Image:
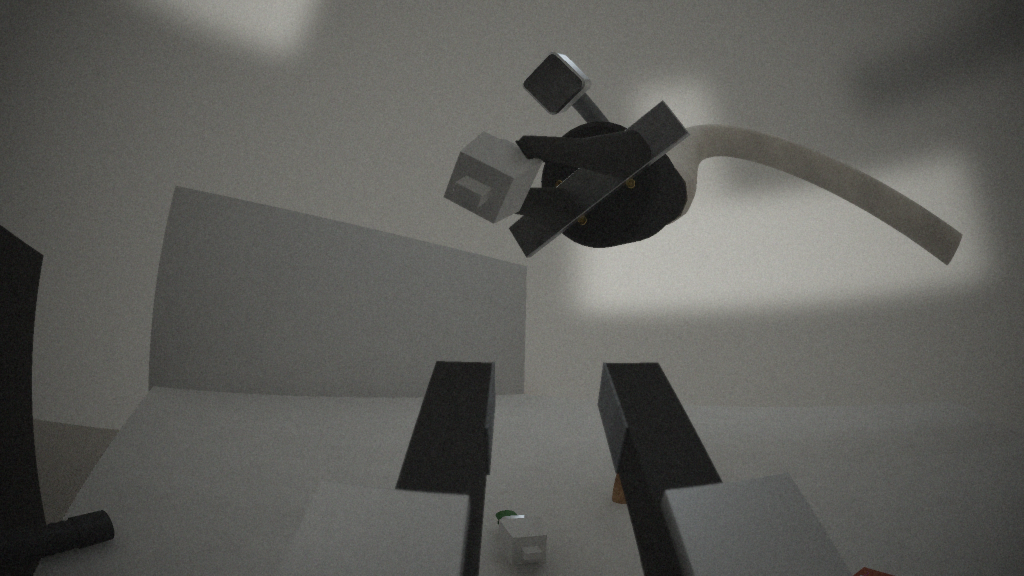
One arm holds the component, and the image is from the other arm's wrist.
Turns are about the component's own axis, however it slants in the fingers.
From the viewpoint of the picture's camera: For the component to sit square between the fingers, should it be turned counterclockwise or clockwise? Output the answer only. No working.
clockwise

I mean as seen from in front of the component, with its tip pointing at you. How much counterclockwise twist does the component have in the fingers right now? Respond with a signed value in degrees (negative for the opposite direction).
21

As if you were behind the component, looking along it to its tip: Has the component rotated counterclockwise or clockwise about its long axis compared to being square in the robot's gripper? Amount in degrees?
clockwise, 21°
